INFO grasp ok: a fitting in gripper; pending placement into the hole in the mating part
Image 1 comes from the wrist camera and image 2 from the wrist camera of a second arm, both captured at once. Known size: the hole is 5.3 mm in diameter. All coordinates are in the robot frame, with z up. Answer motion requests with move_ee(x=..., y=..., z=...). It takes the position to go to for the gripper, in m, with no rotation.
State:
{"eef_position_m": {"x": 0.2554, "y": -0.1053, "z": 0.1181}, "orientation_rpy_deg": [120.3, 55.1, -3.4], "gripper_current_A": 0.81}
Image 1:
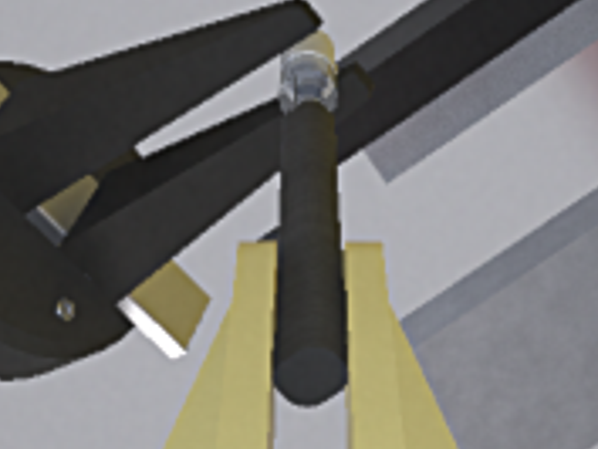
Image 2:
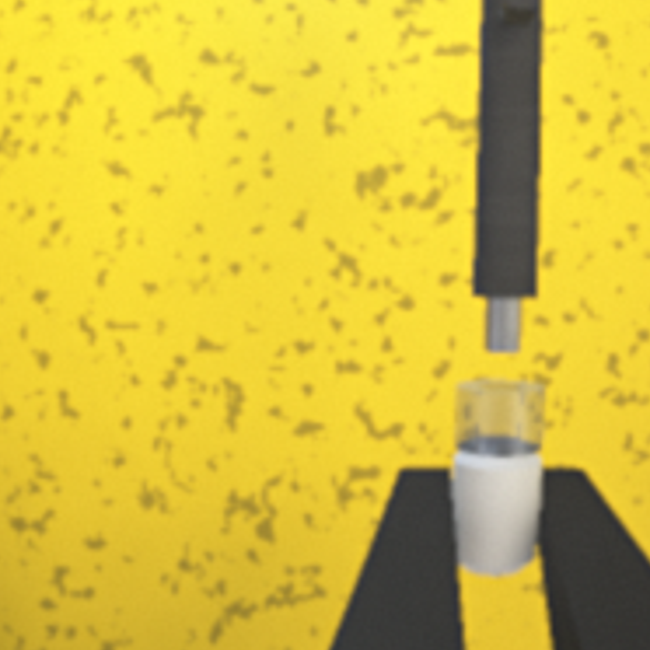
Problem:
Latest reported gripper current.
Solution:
0.81 A
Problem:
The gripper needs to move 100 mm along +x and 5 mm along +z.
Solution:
move_ee(x=0.3554, y=-0.1053, z=0.1231)
